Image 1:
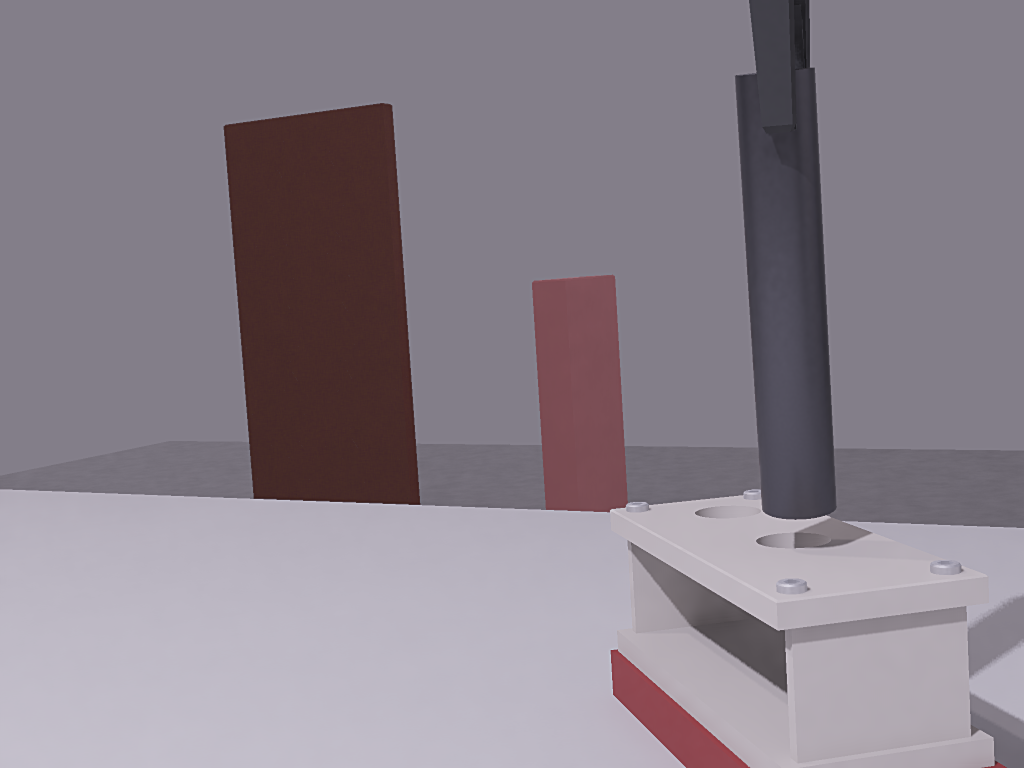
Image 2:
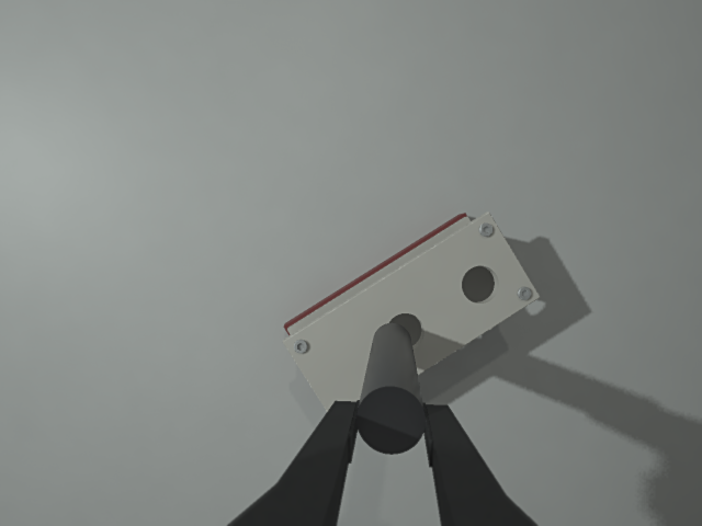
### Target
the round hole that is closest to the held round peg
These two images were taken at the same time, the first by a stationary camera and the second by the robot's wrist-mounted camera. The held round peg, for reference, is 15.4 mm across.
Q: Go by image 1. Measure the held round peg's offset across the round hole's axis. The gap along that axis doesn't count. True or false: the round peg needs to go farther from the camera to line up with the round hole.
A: True
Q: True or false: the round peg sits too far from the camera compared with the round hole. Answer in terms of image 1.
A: False
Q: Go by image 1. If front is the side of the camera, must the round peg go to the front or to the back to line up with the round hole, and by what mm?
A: To the back, 7.0 mm.
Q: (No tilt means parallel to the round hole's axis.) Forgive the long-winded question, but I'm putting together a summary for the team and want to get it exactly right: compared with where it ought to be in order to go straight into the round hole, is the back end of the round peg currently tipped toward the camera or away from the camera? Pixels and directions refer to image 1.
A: Toward
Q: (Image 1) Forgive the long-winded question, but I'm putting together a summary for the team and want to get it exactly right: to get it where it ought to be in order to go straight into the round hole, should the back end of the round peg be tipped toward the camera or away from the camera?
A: Away
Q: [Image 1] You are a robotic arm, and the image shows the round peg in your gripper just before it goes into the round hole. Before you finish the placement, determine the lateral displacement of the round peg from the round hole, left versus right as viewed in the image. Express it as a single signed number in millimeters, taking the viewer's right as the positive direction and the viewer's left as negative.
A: +1.5 mm
